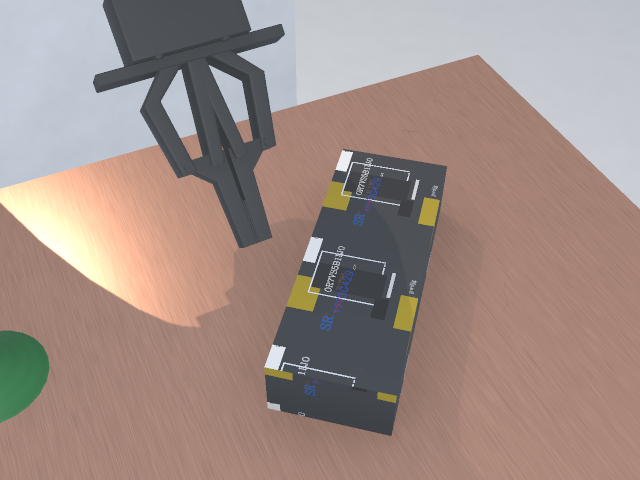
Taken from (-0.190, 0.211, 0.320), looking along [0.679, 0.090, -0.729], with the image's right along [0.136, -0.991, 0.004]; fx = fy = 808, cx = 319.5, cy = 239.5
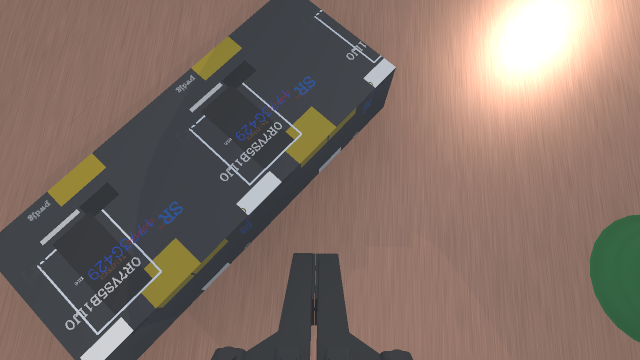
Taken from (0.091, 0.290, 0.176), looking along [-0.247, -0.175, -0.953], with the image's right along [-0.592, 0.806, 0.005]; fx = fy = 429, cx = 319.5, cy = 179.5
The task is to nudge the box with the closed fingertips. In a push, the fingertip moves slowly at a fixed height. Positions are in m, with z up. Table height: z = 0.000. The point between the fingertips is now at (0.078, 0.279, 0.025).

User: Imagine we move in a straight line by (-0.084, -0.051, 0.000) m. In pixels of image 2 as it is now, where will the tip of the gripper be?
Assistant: (337, 27)

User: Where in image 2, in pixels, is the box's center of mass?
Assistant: (213, 166)

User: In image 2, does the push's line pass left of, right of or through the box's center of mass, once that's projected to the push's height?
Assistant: Right of it

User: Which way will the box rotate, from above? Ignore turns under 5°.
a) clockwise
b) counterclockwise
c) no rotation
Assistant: b
